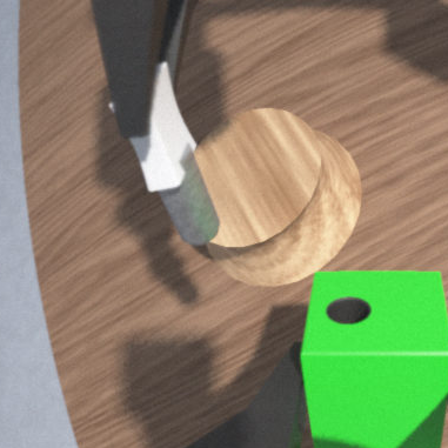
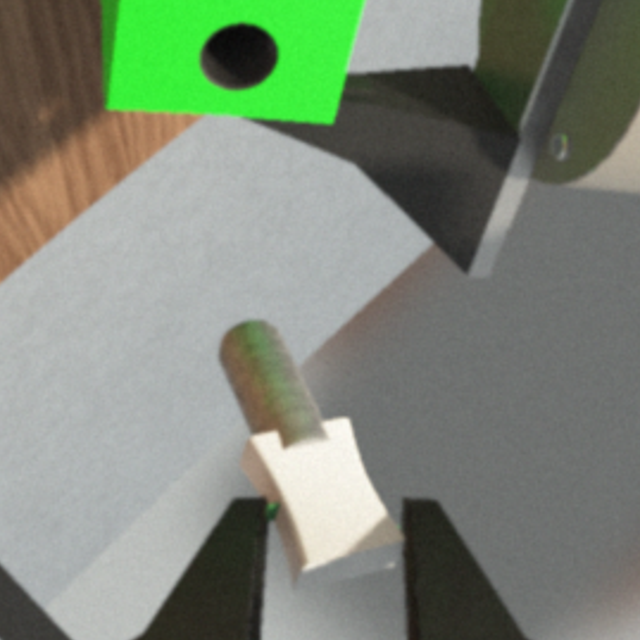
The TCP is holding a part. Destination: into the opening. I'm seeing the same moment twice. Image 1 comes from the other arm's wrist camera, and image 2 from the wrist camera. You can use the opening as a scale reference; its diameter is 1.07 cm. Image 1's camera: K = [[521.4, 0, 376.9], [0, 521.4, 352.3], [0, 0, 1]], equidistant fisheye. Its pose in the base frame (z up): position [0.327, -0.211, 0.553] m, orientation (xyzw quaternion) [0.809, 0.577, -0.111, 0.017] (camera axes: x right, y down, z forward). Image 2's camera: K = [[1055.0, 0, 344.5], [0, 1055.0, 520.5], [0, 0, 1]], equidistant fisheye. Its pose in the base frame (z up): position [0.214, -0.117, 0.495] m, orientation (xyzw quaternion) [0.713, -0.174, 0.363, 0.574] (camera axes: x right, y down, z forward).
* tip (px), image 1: (202, 233)
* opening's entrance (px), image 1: (348, 310)
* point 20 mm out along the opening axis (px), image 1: (345, 242)
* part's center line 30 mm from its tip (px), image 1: (155, 125)
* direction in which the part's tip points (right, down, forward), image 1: [0.09, 0.56, 0.82]
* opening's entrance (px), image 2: (239, 57)
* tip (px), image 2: (245, 338)
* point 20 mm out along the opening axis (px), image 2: (256, 128)
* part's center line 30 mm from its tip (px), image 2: (322, 504)
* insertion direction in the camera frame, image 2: [-0.19, -0.80, 0.57]
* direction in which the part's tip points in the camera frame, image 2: [-0.39, -0.82, 0.42]
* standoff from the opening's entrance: 25.4 mm
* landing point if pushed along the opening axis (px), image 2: (226, 233)
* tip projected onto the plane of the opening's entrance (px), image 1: (221, 319)
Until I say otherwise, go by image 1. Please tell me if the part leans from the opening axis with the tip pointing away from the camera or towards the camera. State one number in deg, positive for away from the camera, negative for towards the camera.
12
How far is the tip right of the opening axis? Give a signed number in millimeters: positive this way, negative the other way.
-32.7
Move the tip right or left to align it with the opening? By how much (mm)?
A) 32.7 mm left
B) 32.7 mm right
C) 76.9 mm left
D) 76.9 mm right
B
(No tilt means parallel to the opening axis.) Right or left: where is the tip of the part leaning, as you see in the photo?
right
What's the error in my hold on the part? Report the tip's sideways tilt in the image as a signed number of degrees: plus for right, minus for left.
8°
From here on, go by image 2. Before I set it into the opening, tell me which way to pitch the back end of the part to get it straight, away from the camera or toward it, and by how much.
Toward the camera by 10°
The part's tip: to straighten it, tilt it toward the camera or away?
Away, by 10°.
